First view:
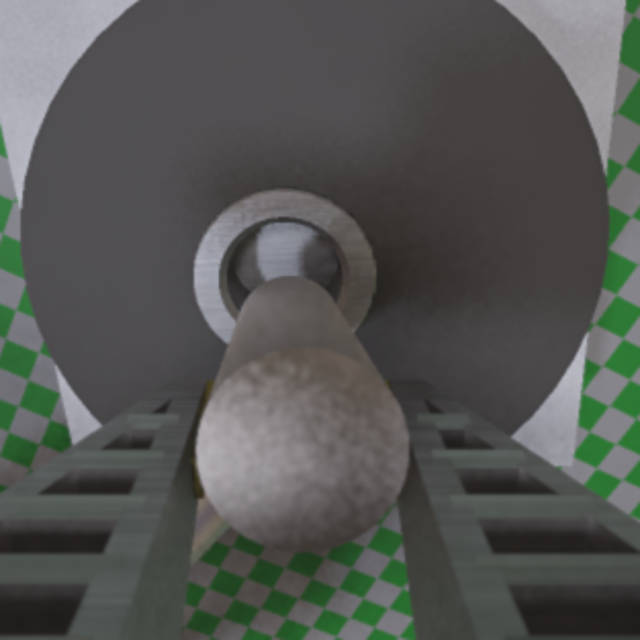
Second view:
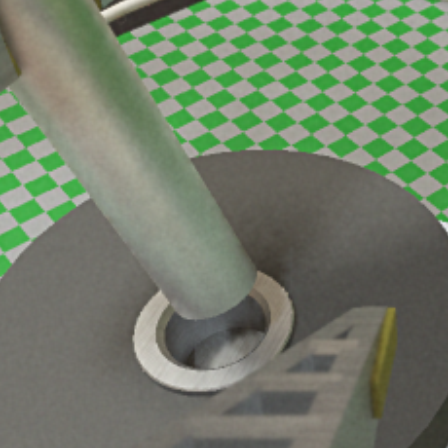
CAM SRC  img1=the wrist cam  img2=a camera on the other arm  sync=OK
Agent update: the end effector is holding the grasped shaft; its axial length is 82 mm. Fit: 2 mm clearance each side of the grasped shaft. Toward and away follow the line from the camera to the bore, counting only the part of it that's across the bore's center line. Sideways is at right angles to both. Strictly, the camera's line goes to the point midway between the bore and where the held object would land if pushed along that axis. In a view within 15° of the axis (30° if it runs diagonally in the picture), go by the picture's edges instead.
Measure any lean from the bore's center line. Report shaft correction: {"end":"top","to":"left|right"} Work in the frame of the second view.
{"end":"top","to":"right"}
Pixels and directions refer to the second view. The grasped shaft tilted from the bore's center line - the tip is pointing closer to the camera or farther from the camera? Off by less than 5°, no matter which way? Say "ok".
closer
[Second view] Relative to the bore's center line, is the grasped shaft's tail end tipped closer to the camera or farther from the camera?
farther
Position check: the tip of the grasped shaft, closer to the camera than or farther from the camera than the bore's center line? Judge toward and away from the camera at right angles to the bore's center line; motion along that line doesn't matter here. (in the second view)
closer
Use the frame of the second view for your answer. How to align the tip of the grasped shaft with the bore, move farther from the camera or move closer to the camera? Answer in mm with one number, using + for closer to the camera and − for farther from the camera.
-2
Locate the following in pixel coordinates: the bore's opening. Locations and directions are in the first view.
(284,282)
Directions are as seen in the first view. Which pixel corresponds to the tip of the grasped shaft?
(289,327)
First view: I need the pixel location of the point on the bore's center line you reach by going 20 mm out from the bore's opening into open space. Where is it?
(282,322)
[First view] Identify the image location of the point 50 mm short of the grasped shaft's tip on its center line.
(295,381)
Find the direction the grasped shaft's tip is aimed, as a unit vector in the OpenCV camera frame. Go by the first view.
[-0.02, -0.23, 0.97]
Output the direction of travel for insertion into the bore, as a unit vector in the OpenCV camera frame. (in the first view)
[0.00, -0.48, 0.88]
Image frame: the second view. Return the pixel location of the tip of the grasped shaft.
(215,287)
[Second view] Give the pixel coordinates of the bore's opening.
(213,323)
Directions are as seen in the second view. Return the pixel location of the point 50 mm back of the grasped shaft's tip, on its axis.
(76,81)
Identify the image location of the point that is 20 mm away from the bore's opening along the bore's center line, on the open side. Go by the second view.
(188,266)
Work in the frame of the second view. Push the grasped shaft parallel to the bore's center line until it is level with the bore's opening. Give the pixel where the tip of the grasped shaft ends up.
(231,325)
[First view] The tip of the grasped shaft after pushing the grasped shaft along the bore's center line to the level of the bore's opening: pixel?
(290,300)
